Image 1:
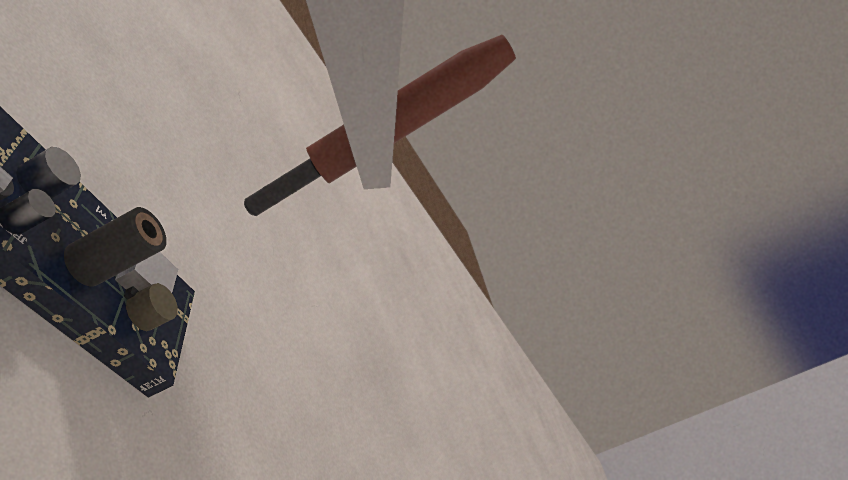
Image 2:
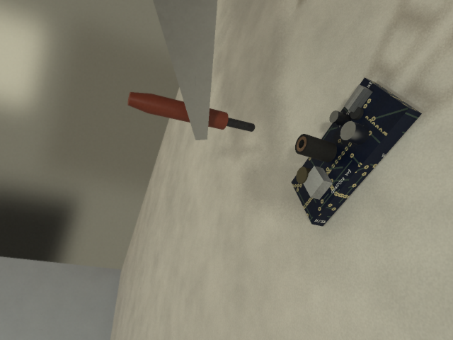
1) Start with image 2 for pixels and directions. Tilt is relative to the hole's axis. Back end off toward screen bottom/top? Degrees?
Toward screen bottom, 3°

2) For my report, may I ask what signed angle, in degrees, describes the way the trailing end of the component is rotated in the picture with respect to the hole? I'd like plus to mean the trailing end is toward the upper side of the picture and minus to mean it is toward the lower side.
-3°

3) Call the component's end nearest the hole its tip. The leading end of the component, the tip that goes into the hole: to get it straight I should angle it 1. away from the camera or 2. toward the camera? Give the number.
2

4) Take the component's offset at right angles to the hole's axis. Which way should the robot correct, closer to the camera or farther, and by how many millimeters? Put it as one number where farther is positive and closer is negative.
-7 mm

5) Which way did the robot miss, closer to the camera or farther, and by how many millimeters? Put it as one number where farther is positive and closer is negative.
+7 mm
